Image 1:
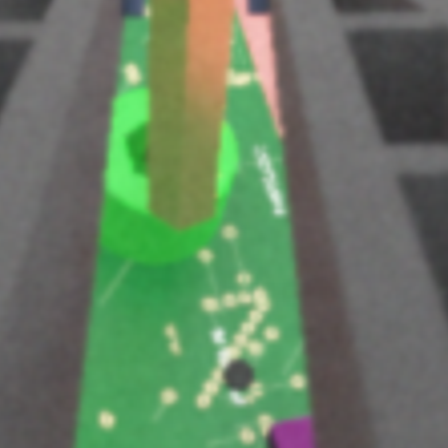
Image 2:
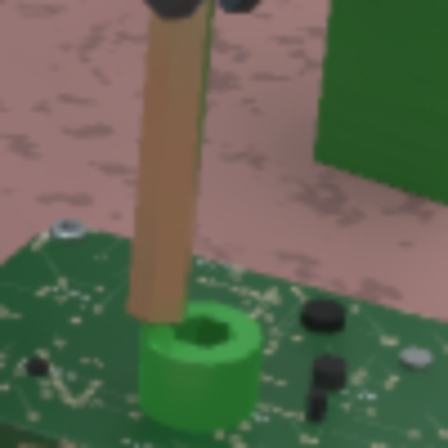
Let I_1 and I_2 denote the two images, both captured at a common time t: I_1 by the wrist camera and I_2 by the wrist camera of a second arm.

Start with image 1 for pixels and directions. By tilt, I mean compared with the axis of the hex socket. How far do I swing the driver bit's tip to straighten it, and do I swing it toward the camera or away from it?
5°, toward the camera
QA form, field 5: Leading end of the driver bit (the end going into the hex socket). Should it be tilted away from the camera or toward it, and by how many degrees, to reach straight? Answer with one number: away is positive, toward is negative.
-5°
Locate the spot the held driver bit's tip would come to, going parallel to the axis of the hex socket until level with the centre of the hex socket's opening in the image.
(181, 199)
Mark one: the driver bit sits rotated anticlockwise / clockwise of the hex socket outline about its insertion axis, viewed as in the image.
clockwise
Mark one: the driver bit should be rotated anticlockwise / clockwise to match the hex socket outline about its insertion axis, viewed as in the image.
anticlockwise
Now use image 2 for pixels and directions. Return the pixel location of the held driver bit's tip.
(157, 315)
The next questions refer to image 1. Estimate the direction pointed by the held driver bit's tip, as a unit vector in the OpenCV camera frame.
[-0.03, 0.59, 0.81]
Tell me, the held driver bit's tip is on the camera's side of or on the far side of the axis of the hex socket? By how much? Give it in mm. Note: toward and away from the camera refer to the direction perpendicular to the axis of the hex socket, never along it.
6.3 mm to the camera's side
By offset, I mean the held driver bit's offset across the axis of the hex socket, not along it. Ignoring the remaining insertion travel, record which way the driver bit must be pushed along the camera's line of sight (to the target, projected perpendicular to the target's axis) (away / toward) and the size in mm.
Away, 6.3 mm
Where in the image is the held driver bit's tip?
(182, 197)
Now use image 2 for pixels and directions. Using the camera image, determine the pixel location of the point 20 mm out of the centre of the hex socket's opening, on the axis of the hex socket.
(211, 210)
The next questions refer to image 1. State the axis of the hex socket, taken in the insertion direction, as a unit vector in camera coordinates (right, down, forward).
[-0.15, 0.63, 0.76]
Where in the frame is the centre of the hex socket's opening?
(163, 148)
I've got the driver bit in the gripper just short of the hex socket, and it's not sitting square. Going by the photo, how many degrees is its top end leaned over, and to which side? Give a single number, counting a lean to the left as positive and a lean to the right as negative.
6°
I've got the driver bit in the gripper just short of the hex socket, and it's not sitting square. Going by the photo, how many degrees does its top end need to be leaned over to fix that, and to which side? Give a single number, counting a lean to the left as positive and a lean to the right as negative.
-6°
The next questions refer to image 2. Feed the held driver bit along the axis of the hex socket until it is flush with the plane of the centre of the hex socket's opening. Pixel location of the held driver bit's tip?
(157, 319)
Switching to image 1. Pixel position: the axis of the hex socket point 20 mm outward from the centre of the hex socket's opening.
(186, 54)
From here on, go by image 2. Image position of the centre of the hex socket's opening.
(202, 330)
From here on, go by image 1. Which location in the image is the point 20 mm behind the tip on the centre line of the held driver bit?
(186, 114)
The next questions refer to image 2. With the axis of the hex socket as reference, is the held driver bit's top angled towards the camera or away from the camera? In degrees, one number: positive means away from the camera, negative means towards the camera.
+8
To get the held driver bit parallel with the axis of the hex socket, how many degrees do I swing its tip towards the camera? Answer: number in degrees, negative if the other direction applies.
-8
